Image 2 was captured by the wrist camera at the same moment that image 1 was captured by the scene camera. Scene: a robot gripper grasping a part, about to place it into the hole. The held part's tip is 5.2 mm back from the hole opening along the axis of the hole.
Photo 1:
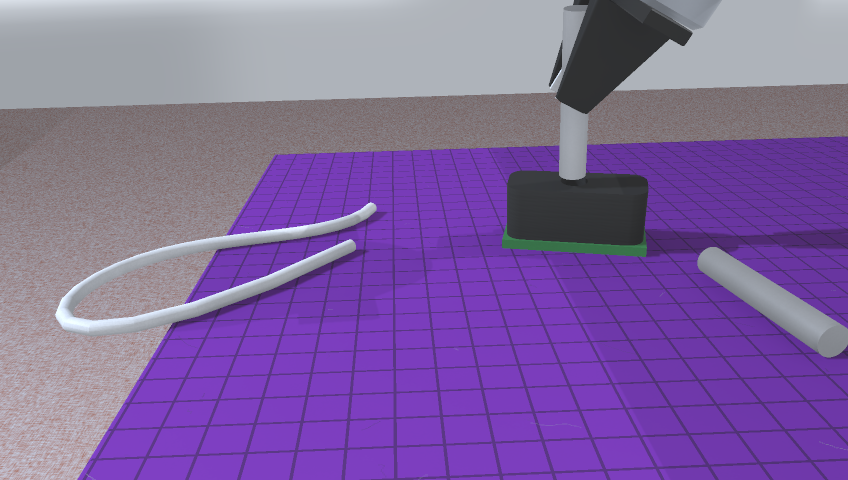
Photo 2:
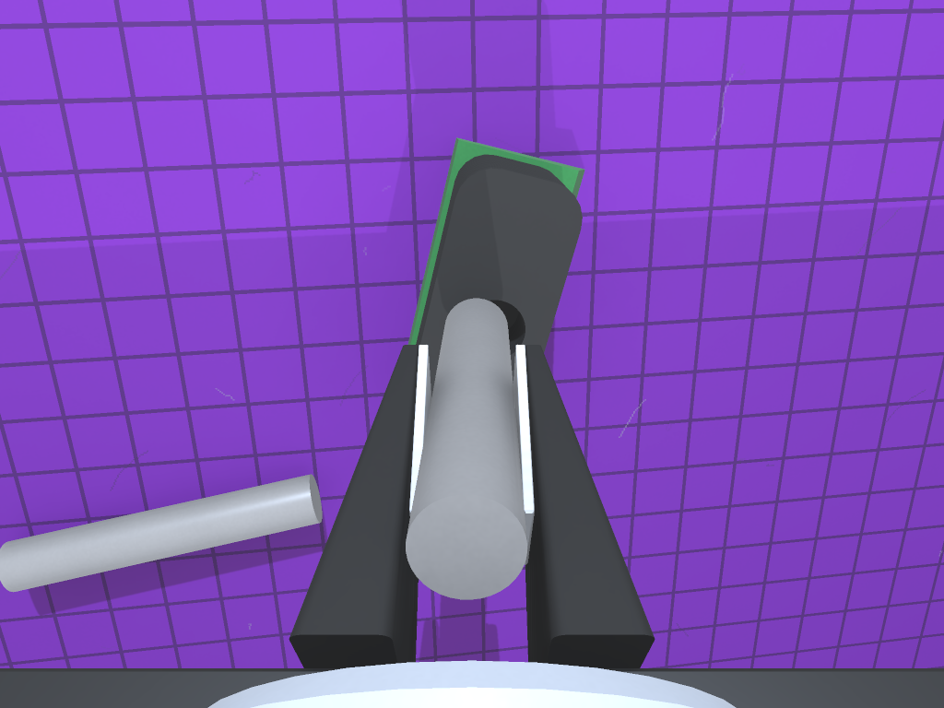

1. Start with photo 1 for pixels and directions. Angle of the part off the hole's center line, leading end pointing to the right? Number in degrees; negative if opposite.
0.8

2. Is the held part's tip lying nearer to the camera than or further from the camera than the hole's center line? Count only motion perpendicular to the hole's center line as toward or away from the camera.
Nearer

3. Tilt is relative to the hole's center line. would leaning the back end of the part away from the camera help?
yes

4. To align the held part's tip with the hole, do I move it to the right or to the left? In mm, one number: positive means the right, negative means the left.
1.1

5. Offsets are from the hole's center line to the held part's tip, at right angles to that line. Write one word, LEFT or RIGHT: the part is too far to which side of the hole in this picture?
LEFT
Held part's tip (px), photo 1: (572, 174)
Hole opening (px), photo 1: (574, 180)
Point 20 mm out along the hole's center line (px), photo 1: (576, 142)
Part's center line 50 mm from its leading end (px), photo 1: (575, 73)
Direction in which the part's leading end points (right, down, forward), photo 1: [0.07, 0.86, 0.50]
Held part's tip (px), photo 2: (476, 328)
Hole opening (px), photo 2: (494, 330)
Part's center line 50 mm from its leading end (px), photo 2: (471, 432)
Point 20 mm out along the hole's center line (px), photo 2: (499, 364)
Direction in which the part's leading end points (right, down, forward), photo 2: [0.02, -0.32, 0.95]
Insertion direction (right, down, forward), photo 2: [-0.03, -0.35, 0.94]
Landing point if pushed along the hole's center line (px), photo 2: (475, 321)
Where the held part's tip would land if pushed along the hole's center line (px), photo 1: (571, 184)
